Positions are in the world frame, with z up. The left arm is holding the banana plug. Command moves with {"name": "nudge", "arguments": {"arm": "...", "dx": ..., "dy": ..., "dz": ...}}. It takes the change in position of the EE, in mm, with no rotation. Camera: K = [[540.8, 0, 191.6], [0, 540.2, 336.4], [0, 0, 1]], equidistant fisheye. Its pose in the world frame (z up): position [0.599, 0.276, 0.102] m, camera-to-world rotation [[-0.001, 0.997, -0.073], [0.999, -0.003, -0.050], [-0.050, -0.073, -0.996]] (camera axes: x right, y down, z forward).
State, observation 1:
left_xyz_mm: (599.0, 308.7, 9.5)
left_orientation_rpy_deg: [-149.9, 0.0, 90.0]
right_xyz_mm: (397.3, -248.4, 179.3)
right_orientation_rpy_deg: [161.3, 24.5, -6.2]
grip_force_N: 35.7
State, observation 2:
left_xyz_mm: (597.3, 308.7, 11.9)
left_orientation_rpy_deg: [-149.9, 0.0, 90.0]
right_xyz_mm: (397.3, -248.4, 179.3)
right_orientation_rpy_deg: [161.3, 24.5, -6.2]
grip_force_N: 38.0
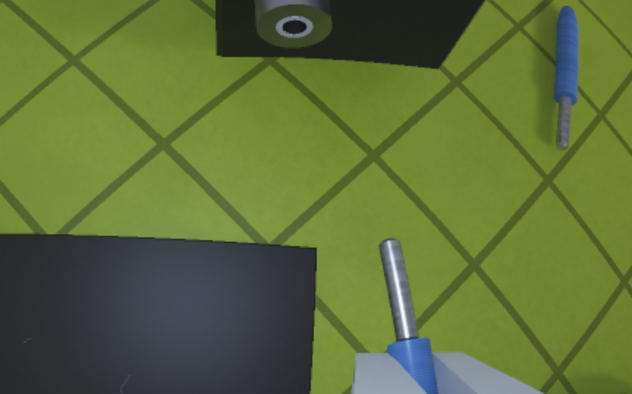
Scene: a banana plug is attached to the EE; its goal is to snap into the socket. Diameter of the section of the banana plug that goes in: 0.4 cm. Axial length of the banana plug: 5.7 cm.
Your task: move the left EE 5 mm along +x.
{"name": "nudge", "arguments": {"arm": "left", "dx": 5.0, "dy": 0.0, "dz": 0.0}}
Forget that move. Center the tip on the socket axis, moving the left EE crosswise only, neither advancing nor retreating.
{"name": "nudge", "arguments": {"arm": "left", "dx": 0.0, "dy": -16.2, "dz": 11.4}}
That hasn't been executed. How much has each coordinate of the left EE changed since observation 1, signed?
(-1.7, 0.0, 2.4)
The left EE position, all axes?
(597.3, 308.7, 11.9)
